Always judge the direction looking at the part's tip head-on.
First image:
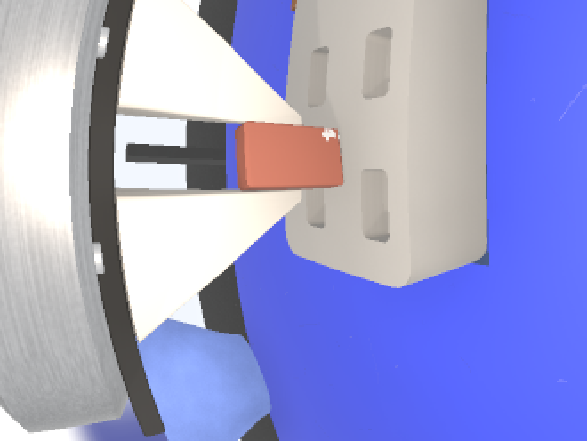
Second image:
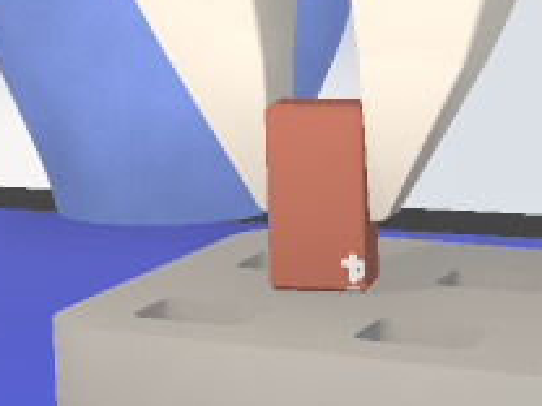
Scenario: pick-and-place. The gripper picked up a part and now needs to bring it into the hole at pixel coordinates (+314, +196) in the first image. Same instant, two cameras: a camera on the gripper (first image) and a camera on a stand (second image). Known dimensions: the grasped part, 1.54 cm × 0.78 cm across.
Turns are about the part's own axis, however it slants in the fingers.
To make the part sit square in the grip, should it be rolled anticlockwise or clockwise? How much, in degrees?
Anticlockwise, 10.8 deg
